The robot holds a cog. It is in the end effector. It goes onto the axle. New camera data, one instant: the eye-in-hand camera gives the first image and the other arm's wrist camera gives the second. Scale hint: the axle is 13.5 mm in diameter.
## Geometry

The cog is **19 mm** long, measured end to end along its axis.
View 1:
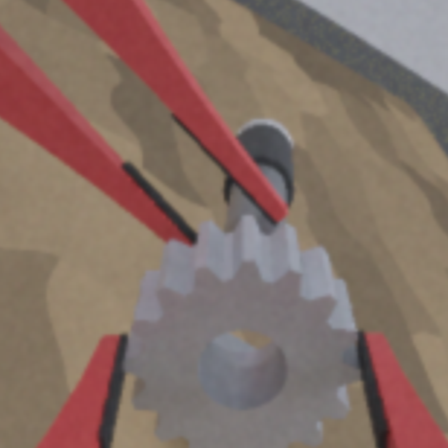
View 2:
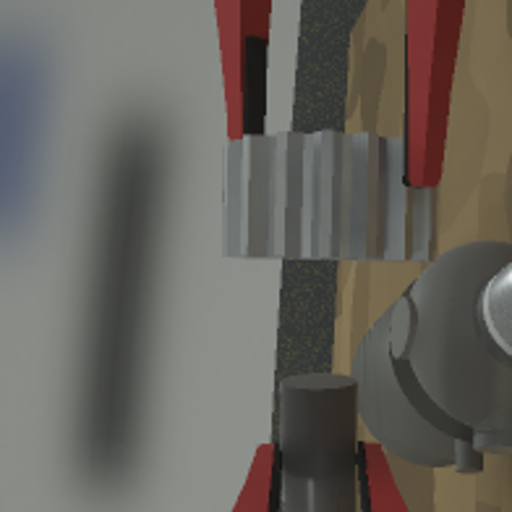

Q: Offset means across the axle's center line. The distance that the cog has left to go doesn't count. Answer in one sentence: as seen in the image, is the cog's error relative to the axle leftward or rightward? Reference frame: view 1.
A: Its error is leftward.
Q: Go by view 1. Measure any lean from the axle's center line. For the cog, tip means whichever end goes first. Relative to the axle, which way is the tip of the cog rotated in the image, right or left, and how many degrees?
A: Left, 3 degrees
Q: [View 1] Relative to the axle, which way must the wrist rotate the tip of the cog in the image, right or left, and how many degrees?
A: Right, 3 degrees
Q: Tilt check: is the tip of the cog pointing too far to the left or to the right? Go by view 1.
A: left
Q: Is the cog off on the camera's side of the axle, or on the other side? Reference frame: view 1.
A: the other side
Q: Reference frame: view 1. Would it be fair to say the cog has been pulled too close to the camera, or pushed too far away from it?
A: pushed
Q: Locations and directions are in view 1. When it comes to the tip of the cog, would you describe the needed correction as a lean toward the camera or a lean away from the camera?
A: Away
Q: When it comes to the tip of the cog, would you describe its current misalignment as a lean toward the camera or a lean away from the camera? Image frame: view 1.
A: Toward
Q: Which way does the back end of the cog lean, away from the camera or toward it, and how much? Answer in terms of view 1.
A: Away from the camera, 5 degrees.
